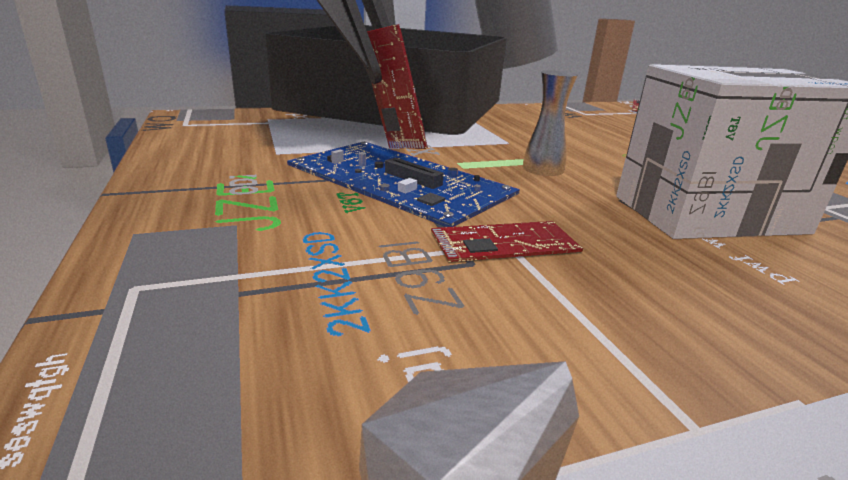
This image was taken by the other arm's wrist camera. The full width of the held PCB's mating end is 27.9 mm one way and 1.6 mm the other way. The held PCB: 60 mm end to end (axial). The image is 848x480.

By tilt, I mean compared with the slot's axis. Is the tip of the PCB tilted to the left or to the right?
The tip is tilted to the right.

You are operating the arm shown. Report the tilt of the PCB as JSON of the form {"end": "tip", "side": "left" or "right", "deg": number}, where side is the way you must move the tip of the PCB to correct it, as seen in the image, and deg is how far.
{"end": "tip", "side": "left", "deg": 16}

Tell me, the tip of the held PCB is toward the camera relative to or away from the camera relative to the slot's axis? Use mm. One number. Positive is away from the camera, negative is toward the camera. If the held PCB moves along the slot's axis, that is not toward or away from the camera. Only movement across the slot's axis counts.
-3.6

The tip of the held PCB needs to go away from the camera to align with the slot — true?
Yes

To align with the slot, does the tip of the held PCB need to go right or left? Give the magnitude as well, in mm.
Right, 3.5 mm

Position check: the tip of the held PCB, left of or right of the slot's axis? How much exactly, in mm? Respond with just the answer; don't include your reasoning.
Left, 3.5 mm

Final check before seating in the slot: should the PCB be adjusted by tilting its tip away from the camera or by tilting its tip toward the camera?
It should be adjusted by tilting its tip 2° away from the camera.

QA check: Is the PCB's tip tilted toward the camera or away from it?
The tip is tilted 2° toward the camera.

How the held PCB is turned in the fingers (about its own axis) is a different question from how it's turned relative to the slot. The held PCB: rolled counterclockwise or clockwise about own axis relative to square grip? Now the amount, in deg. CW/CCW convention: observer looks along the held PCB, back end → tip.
Counterclockwise, 27°

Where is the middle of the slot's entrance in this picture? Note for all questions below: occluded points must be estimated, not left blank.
[413, 166]

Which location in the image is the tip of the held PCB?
[407, 148]

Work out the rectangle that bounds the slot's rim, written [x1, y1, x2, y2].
[392, 159, 435, 173]

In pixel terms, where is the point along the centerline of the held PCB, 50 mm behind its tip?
[383, 49]

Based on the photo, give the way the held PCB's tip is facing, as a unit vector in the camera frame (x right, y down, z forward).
[0.23, 0.88, 0.41]

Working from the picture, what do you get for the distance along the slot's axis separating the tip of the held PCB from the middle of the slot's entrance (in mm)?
11.1 mm

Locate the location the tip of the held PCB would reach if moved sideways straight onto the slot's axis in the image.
[414, 146]

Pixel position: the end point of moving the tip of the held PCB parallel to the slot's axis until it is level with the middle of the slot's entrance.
[407, 168]

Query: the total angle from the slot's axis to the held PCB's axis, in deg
16°

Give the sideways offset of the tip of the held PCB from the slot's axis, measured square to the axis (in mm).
5.1 mm
